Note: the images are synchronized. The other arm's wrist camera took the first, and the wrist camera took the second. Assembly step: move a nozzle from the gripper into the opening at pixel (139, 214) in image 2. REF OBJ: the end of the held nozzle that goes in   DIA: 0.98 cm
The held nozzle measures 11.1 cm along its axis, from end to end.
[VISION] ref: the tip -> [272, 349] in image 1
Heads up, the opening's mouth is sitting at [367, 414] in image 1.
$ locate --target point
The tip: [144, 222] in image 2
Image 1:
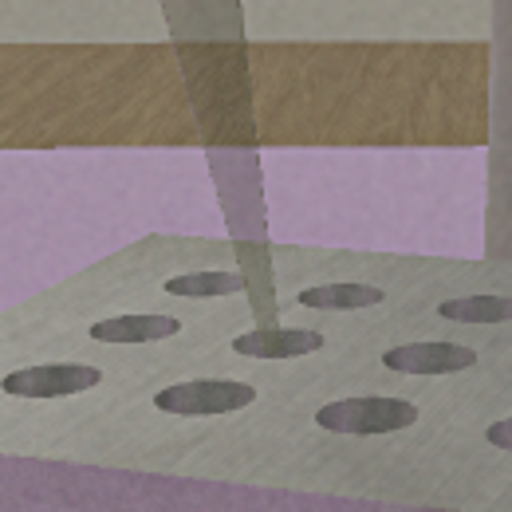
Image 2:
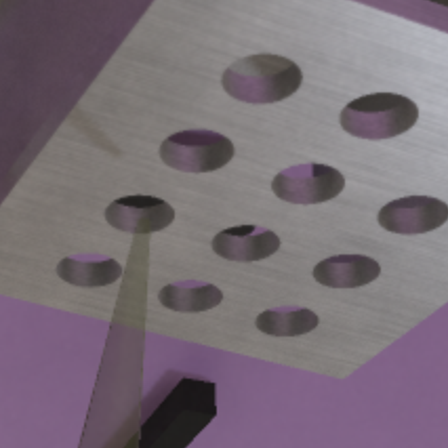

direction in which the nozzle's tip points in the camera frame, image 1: [0.13, 0.92, 0.38]
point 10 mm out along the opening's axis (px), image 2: [139, 270]
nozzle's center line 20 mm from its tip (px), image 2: [126, 333]
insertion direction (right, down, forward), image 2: [0.03, -0.78, 0.62]
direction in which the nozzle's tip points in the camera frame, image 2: [0.15, -0.68, 0.72]
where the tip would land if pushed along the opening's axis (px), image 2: [144, 179]
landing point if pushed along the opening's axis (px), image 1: [275, 418]
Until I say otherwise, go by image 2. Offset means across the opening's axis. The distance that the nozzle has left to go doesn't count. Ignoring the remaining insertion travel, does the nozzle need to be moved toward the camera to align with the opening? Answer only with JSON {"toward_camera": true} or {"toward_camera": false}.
{"toward_camera": false}
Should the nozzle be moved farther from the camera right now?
Yes
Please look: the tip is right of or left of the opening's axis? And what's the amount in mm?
0.7 mm right
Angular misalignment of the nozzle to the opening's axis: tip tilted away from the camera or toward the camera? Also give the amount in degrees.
8° away
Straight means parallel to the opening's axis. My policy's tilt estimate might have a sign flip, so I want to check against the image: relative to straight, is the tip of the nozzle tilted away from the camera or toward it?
The tip is tilted away from the camera.
